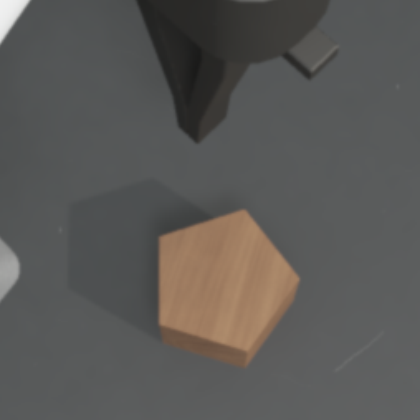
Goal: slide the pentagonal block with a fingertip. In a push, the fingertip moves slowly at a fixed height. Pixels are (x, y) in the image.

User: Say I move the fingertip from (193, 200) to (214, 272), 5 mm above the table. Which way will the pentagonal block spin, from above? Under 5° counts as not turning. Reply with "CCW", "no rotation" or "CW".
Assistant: no rotation
